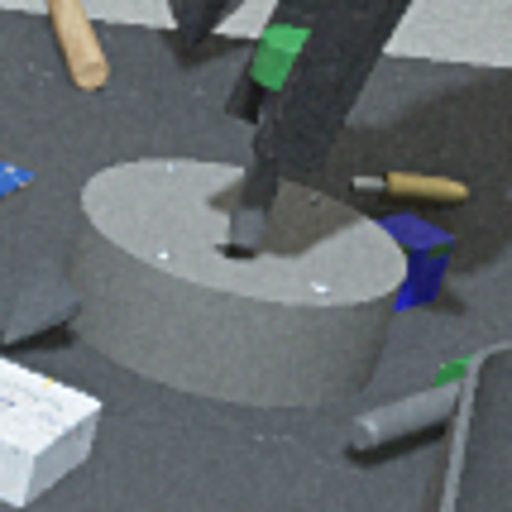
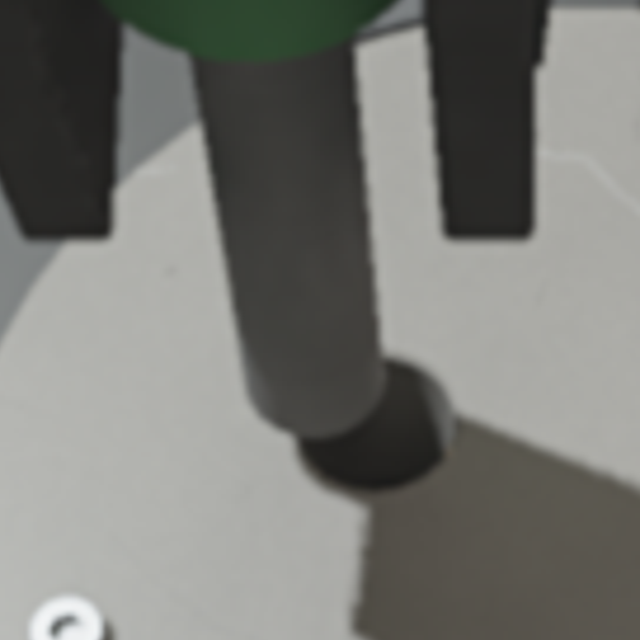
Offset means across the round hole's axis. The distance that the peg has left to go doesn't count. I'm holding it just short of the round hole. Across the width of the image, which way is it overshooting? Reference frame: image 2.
To the left.
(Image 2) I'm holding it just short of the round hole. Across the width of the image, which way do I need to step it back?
To the right.
